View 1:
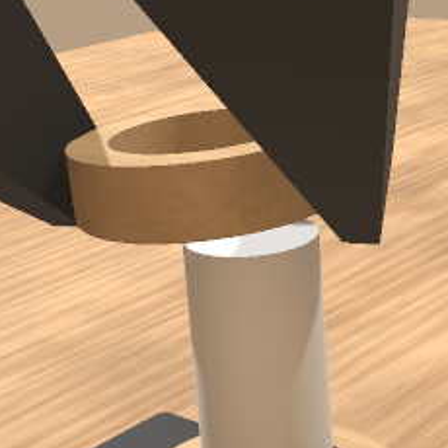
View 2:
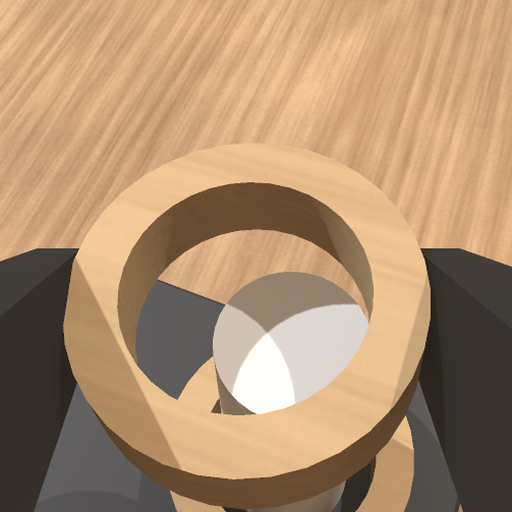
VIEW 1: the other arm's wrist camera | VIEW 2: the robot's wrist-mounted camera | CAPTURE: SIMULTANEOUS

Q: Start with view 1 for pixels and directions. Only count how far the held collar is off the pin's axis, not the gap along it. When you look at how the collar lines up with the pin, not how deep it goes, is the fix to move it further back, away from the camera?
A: No
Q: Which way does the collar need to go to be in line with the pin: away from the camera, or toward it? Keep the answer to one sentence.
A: It needs to go toward the camera.
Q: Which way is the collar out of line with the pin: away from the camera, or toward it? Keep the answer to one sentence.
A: It is out of line away from the camera.
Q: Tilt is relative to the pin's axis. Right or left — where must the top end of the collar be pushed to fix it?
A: It must be pushed to the right.
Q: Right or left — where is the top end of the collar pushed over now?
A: It is pushed over to the left.
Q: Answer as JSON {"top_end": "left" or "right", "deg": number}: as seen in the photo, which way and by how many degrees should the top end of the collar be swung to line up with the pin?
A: {"top_end": "right", "deg": 3}
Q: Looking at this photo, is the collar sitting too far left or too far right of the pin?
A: It's sitting too far left.
